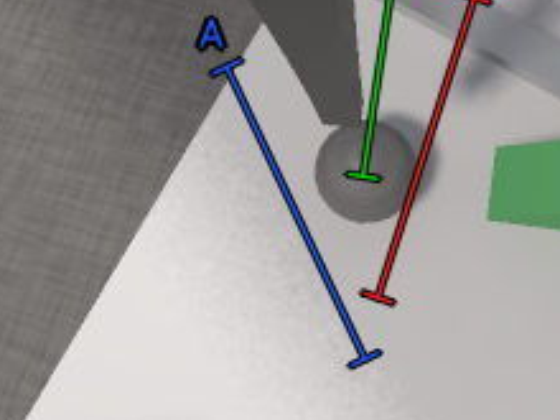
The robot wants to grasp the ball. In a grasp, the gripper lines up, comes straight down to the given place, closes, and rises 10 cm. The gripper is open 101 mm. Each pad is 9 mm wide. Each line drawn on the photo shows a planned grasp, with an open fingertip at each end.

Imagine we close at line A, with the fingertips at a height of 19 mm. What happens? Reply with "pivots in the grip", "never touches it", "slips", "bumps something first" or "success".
never touches it
